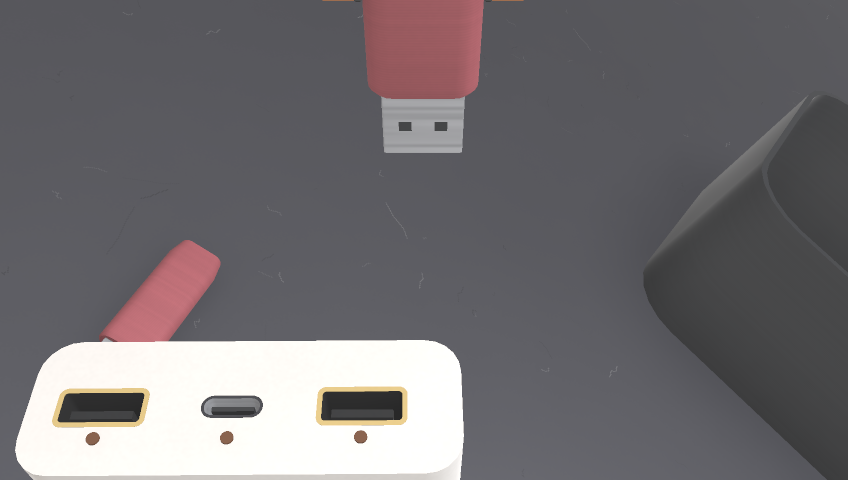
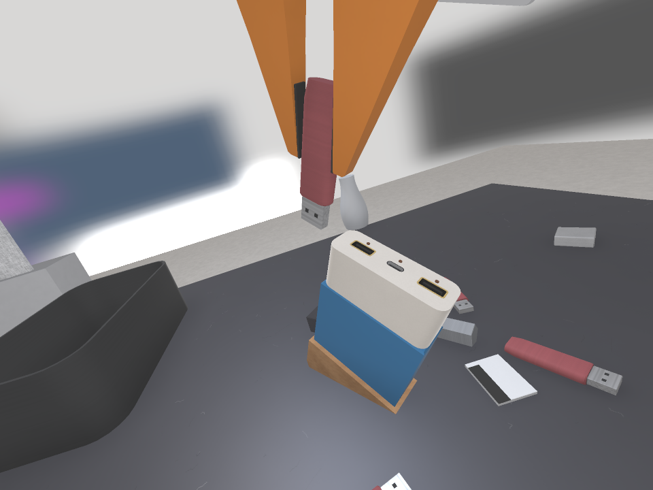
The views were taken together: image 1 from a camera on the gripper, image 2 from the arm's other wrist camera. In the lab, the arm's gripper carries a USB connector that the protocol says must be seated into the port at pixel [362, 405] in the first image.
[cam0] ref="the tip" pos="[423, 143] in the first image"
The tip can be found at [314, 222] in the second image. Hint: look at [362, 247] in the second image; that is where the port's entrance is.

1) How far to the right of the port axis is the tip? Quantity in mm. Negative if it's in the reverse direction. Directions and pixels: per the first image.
11
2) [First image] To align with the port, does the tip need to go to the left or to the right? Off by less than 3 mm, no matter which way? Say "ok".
Left
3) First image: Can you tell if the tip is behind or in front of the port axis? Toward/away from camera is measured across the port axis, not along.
Behind
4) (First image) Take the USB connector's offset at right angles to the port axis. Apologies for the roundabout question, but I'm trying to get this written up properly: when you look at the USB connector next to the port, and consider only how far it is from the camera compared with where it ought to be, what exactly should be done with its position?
Move it closer to the camera
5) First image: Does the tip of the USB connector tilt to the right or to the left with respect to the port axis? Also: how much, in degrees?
0.0°
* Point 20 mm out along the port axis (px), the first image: [353, 336]
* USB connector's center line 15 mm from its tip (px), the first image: [423, 67]
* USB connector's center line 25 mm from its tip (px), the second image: [318, 167]
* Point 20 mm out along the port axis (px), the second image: [369, 216]
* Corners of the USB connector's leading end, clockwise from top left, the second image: [300, 218], [307, 214], [327, 226], [320, 230]
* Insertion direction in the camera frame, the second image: [-0.08, 0.78, 0.62]
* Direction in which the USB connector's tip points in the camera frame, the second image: [-0.08, 0.78, 0.62]
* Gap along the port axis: 26 mm
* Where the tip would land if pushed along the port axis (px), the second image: [310, 265]
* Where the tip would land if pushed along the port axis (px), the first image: [423, 246]
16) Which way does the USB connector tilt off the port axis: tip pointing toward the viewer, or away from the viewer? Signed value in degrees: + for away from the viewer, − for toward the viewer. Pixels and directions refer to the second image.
0.0
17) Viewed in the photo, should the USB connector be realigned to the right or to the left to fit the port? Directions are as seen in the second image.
Right
